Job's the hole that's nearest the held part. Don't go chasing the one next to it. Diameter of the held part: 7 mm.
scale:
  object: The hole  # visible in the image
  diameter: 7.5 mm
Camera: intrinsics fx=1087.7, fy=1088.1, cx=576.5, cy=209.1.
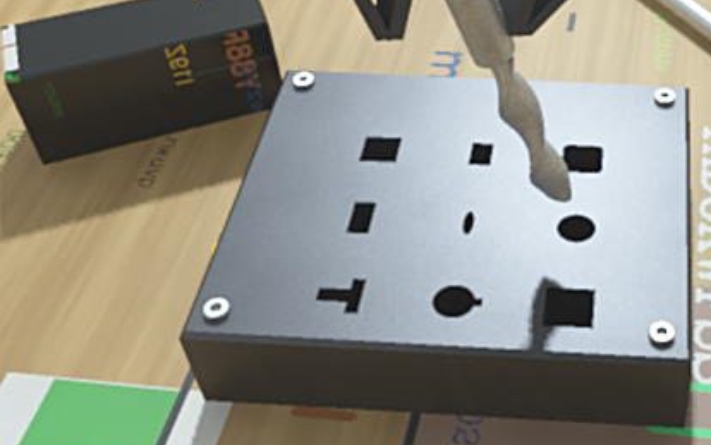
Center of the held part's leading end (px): (556, 193)
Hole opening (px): (576, 228)
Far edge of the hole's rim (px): (576, 214)
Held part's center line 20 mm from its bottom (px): (524, 120)
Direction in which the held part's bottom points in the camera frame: [0.25, 0.59, 0.77]
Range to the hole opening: 20.6 cm
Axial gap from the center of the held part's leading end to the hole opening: 0.012 m
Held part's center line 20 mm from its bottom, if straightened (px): (555, 107)
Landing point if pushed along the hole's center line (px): (556, 239)
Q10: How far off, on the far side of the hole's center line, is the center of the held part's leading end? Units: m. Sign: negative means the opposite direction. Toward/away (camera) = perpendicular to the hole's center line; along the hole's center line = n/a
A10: -0.003
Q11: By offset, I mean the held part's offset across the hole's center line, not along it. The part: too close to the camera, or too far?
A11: Too close
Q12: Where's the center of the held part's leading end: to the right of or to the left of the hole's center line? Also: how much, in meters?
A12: 0.004 m left
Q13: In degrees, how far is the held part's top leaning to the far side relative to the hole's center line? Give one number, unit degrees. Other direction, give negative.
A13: -7
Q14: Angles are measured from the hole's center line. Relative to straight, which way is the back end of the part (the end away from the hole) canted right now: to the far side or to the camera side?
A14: Camera side
